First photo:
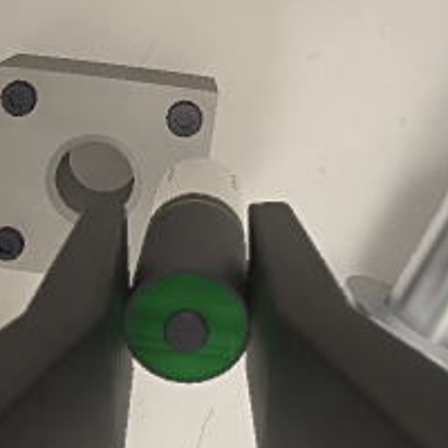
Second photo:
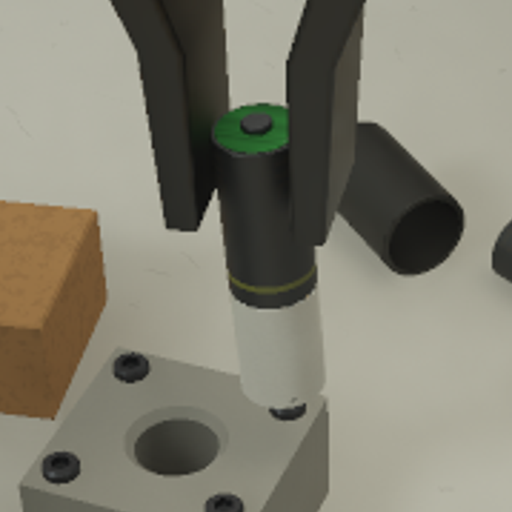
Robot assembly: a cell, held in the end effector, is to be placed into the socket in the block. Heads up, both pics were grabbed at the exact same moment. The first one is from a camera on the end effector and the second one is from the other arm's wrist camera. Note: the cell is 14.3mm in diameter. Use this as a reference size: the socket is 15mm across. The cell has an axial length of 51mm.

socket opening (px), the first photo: (93,182)
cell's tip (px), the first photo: (199,198)
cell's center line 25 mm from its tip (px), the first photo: (194,250)
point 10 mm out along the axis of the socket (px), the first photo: (87,196)
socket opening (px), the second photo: (176,440)
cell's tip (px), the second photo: (283,381)
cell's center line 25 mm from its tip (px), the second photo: (271,261)
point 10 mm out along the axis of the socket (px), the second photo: (172,396)
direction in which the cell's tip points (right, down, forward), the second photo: [0.09, 0.71, 0.70]
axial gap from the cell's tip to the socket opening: 16 mm
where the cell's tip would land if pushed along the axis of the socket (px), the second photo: (286,451)
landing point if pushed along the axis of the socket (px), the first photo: (198,176)
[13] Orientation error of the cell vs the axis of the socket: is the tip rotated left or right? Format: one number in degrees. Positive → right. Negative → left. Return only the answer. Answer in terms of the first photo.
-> 3
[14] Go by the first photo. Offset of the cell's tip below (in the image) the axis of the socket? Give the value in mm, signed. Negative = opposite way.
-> -1
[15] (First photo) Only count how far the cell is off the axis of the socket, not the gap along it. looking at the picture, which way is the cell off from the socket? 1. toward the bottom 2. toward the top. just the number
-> 2
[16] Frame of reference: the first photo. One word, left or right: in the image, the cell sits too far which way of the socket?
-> right
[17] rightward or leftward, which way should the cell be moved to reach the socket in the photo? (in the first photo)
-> leftward
